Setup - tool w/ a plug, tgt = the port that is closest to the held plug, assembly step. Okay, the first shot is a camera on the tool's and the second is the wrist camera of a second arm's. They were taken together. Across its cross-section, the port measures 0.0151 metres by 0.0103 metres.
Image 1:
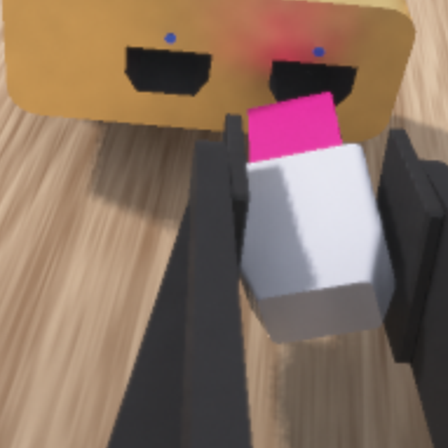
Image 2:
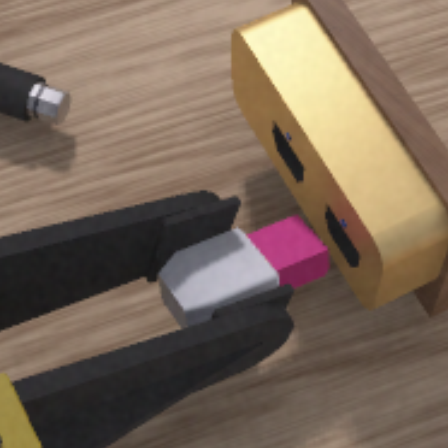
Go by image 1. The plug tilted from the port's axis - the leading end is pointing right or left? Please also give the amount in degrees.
Left, 1°
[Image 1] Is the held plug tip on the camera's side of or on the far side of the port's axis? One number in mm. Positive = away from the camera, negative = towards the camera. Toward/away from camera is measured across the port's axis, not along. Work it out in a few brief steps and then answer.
Image 1: leading end at (295, 121), port at (310, 85)
Image 2: leading end at (314, 247), port at (341, 239)
Let g be the gap along the axis, d the offset away from image 1's camera, and s the offset to the right in image 1
s ≈ -3.5 mm
In image 1 it looks 5.7 mm out along the axis: 0.7 g + 0.72 d + 0.01 s = 5.7
In image 2 it looks 6.5 mm out along the axis: 0.96 g + 0.23 d - 0.18 s = 6.5
Solving: g = 5.5 mm, d = 2.6 mm
So: 2.6
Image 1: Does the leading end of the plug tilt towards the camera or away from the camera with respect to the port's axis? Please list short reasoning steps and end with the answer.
Leading end at (295, 121)
30 mm back along its center line: (314, 270)
If it were straight, that would be at (313, 284)
The difference has a component of 12.8 px towards the camera
At about 4.44 px/mm, that's 12.8 / 4.44 = 2.9 mm
Its rear end leans asin(2.9 / 30) = 6° that way, so its leading end points away from the camera
So: Away
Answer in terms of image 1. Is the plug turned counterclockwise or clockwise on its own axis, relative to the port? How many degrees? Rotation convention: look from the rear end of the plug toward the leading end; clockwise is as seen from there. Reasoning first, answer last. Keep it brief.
Across its leading end, its midline runs from (254, 129) to (336, 112)
Matched to the port, that would run from (253, 117) to (336, 125)
So it's rolled about 21° counterclockwise
So: Counterclockwise, 21°
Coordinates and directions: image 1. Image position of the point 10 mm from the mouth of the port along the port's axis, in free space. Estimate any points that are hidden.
(317, 128)
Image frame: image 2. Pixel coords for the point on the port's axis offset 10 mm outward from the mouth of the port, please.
(303, 257)
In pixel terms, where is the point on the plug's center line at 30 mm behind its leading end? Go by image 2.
(198, 295)
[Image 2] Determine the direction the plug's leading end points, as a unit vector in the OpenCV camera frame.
[0.89, -0.37, 0.26]
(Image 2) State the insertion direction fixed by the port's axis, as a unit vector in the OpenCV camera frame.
[0.89, -0.42, 0.18]
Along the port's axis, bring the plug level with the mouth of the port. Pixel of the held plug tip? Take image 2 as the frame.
(334, 237)
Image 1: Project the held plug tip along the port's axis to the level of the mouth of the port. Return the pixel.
(292, 98)
